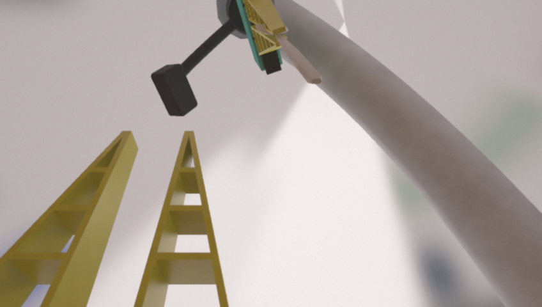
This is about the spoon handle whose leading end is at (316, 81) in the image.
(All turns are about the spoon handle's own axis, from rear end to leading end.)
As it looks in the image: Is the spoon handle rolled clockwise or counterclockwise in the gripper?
clockwise
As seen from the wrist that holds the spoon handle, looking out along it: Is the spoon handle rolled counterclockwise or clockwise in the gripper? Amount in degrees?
counterclockwise, 17 deg
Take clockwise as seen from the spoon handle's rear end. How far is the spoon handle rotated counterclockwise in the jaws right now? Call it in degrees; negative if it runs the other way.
17
